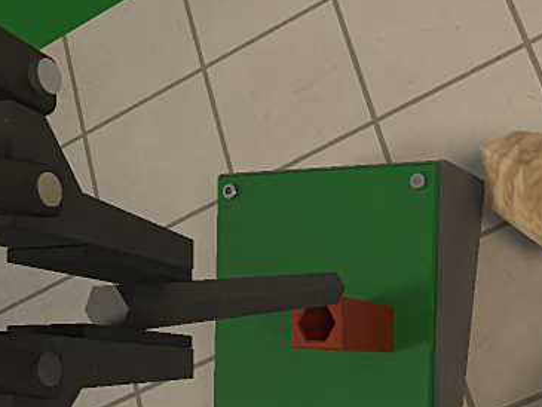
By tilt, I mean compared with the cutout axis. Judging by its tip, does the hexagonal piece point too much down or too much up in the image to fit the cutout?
up

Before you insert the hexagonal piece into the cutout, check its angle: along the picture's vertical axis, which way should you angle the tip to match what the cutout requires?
Down

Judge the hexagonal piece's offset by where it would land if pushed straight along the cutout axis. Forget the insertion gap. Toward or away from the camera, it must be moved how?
Away from the camera

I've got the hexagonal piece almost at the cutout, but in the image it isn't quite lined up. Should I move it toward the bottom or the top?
bottom
